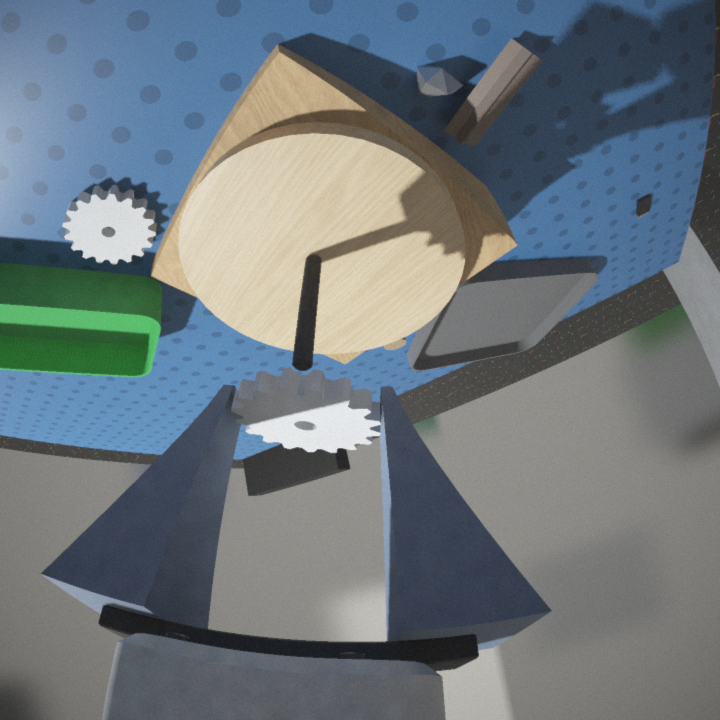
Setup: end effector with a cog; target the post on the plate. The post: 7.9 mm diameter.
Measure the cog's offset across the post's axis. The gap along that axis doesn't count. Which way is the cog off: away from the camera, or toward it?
away
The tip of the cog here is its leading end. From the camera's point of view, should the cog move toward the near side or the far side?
Toward the near side.
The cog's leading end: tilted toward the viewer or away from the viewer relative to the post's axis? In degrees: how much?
1 degree toward
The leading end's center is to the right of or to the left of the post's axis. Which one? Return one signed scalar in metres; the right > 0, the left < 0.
0.0035
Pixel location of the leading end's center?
[308, 407]
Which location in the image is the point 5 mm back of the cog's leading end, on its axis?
[306, 420]
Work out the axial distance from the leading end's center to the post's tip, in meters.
0.0163
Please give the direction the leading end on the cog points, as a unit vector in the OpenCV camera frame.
[0.06, -0.83, 0.56]
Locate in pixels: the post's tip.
[302, 367]
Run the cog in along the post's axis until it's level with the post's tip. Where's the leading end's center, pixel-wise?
[310, 369]
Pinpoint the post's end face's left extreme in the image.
[294, 366]
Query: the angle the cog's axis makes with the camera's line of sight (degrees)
64
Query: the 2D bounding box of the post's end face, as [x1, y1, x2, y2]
[294, 363, 309, 371]
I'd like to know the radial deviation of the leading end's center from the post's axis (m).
0.0037
